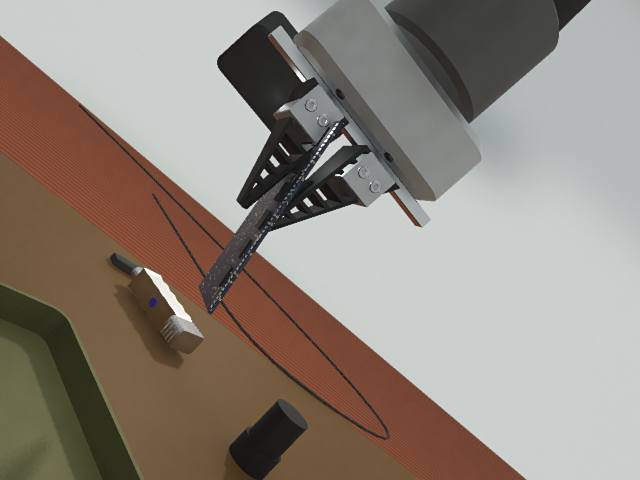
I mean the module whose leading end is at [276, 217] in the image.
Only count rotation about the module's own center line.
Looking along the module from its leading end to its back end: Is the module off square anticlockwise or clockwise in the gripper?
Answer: Anticlockwise

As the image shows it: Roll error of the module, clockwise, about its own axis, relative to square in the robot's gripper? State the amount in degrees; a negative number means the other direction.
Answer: -15

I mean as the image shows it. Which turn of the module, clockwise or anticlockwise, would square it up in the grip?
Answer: Clockwise
